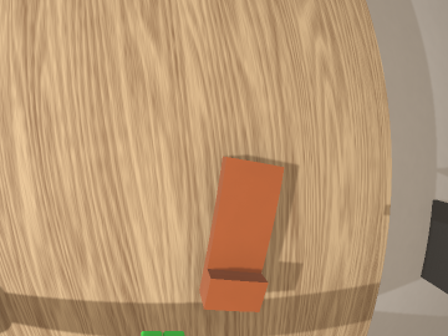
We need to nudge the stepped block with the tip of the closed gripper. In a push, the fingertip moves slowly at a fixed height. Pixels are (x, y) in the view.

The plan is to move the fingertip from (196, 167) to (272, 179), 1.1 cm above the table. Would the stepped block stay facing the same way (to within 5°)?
No.

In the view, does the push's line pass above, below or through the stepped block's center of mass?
Above it

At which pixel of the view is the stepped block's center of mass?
(239, 246)
